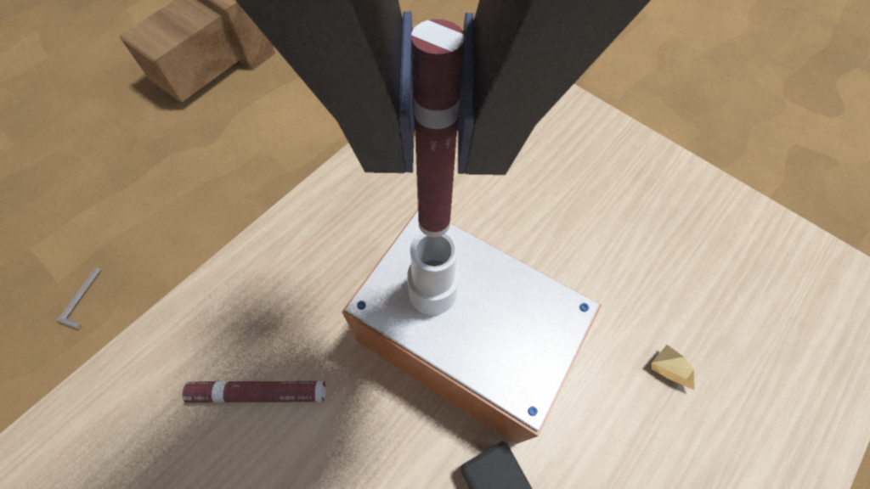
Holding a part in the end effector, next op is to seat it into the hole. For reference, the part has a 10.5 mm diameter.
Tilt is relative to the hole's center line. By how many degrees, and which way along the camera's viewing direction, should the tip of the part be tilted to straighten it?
3° away from the camera

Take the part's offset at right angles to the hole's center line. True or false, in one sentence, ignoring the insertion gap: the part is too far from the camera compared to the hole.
False, it is not too far from the camera.

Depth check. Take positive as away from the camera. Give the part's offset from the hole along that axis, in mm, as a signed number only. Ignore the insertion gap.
-1
